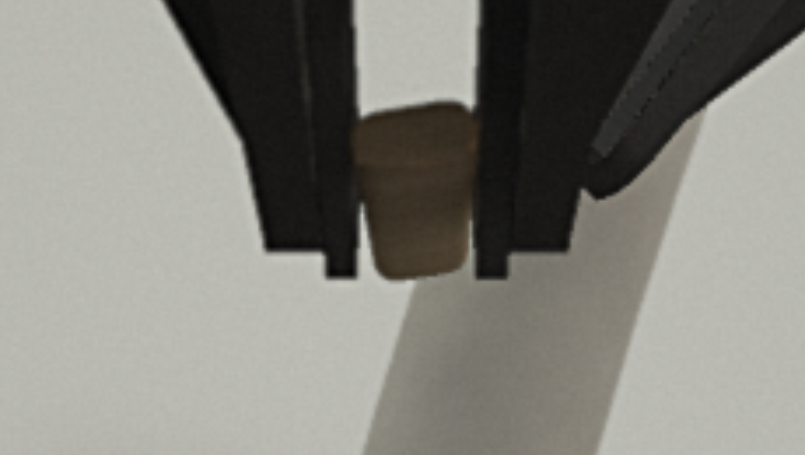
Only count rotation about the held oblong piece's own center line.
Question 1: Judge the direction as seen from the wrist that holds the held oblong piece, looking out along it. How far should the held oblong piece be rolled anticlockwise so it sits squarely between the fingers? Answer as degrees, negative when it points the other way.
-10
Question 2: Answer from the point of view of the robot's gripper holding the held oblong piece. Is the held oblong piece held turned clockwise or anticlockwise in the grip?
anticlockwise
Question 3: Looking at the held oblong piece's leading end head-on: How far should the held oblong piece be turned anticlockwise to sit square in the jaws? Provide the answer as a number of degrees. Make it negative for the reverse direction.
10
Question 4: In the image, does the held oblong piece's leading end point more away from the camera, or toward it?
away
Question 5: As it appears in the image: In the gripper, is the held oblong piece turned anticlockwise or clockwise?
anticlockwise
